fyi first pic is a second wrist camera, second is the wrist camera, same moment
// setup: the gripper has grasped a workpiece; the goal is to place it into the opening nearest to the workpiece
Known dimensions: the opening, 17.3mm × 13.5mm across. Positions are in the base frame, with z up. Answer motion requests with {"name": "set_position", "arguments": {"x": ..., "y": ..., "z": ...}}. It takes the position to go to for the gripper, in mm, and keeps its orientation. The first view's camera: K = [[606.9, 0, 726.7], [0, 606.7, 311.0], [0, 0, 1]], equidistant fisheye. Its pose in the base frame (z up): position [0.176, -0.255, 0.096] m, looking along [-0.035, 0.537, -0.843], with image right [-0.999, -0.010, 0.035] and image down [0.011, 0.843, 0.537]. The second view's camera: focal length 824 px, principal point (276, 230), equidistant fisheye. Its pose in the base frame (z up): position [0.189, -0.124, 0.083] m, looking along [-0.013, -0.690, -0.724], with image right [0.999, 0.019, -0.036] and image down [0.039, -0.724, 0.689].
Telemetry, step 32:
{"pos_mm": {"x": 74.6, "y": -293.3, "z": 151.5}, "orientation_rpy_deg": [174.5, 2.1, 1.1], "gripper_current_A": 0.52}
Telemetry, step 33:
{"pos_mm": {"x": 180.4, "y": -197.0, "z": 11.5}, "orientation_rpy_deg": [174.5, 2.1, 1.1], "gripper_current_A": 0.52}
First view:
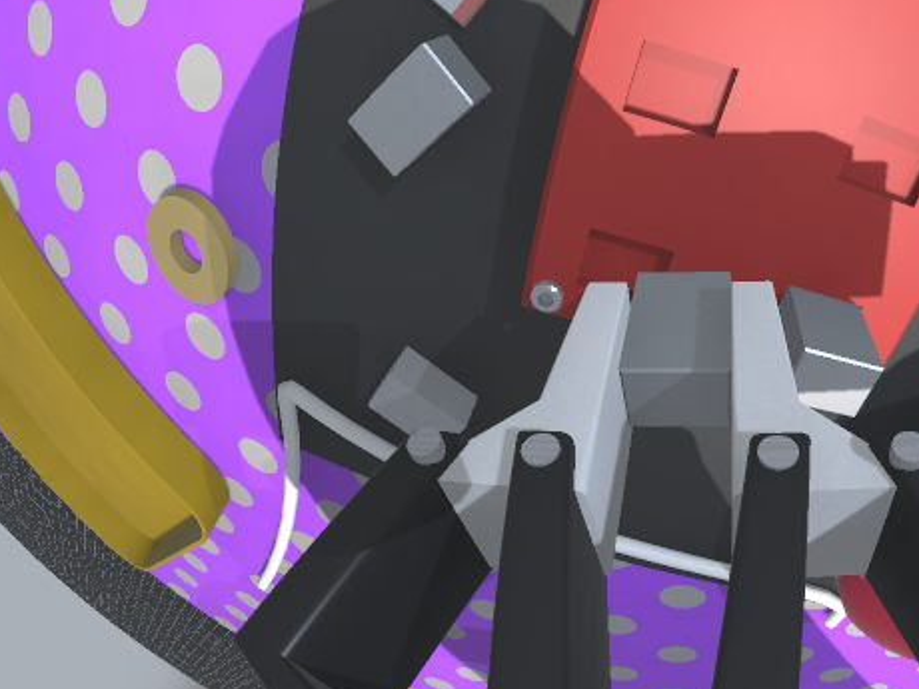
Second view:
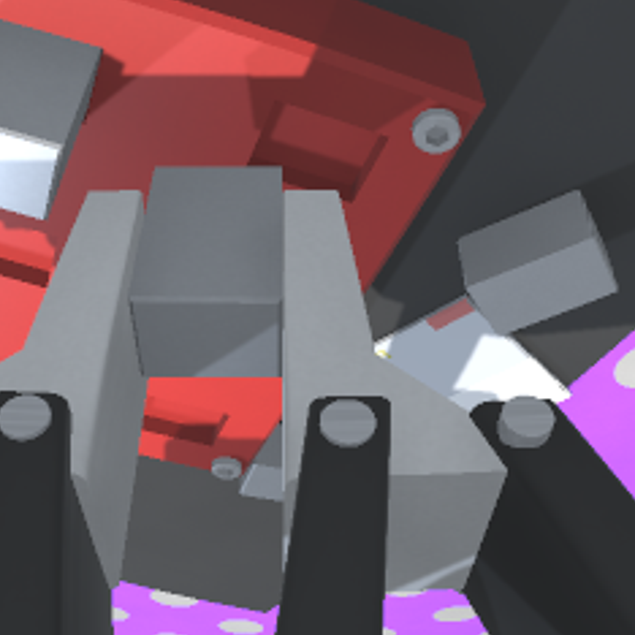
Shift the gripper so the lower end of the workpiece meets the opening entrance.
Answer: {"name": "set_position", "arguments": {"x": 193.2, "y": -197.1, "z": -0.3}}
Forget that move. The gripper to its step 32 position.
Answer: {"name": "set_position", "arguments": {"x": 74.6, "y": -293.3, "z": 151.5}}
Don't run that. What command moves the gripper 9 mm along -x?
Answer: {"name": "set_position", "arguments": {"x": 171.4, "y": -197.0, "z": 11.5}}
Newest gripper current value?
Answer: 0.52 A
